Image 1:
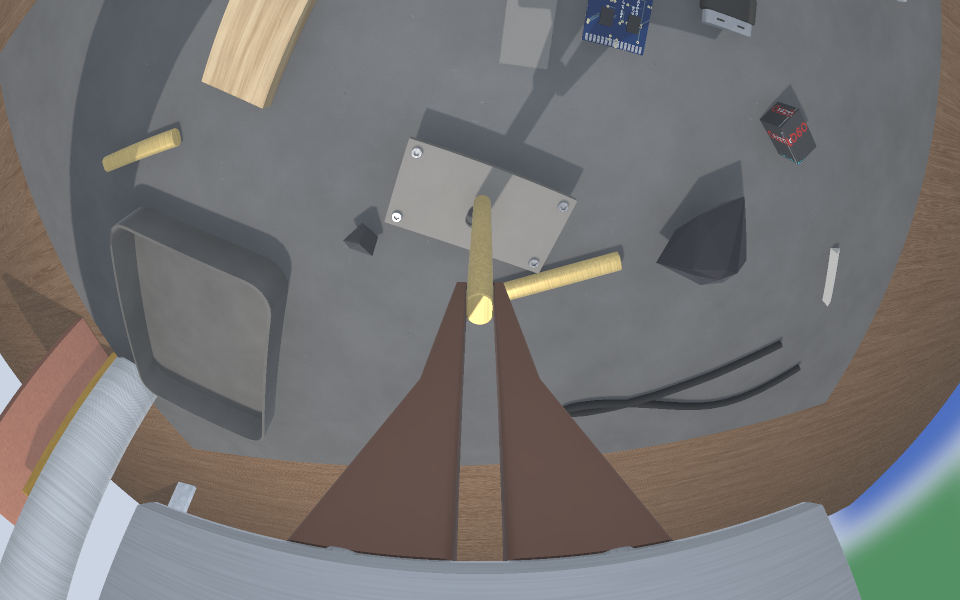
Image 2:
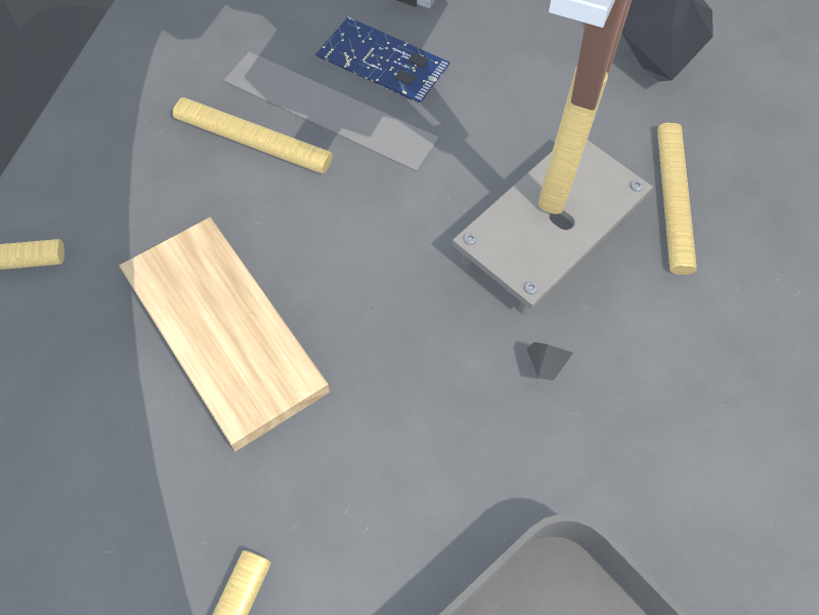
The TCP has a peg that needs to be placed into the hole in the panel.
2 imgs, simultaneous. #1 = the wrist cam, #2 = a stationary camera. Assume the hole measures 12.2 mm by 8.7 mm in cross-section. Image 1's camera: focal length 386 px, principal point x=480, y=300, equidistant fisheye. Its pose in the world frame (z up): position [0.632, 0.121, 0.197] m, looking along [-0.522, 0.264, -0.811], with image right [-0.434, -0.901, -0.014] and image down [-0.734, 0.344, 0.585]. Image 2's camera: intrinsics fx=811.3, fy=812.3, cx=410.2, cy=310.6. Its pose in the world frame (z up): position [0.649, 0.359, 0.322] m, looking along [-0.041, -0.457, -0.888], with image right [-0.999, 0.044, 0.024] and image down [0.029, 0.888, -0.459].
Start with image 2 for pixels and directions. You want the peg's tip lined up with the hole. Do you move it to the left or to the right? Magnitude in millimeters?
6.4 mm right
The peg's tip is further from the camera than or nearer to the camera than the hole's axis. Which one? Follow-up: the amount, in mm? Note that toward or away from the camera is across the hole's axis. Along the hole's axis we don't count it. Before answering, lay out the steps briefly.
Image 2: leading end at x=550, y=205, hole at x=561, y=218
Image 1: leading end at x=482, y=206, hole at x=475, y=216
Let g be the gap along the axis, d the offset away from image 2's camera, and s the offset to the right in image 2
s ≈ -6.4 mm
In image 2 it looks 4.1 mm out along the axis: 0.58 g + 0.81 d + 0.01 s = 4.1
In image 1 it looks 2.8 mm across the axis (right is positive): 0.99 d + 0.13 s = 2.8
Solving: g = 2.1 mm, d = 3.7 mm
Final answer: 3.7 mm further
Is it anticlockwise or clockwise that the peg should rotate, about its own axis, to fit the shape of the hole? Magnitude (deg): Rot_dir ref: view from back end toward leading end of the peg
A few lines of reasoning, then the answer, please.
Across its leading end, its midline runs from x=539, y=201 to x=562, y=209
Matched to the hole, that would run from x=541, y=198 to x=560, y=212
So it's rolled about 21° anticlockwise
Final answer: 21° clockwise
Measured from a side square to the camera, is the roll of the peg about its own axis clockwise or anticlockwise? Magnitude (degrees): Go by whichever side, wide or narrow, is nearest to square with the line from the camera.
5° clockwise
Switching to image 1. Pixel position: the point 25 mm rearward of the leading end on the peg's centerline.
x=481, y=227
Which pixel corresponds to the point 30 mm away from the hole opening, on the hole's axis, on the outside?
x=474, y=244
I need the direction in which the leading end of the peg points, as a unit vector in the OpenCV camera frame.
[0.01, -0.59, 0.81]
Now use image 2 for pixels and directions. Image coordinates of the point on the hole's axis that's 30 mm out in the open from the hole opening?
x=575, y=178
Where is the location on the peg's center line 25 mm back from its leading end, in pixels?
x=561, y=171
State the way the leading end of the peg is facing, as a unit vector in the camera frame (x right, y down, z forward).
[-0.02, 0.46, 0.89]
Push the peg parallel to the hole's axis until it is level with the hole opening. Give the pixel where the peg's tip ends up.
x=550, y=208
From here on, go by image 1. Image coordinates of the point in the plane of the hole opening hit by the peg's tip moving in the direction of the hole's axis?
x=482, y=204
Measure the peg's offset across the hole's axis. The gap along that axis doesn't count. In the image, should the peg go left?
Yes
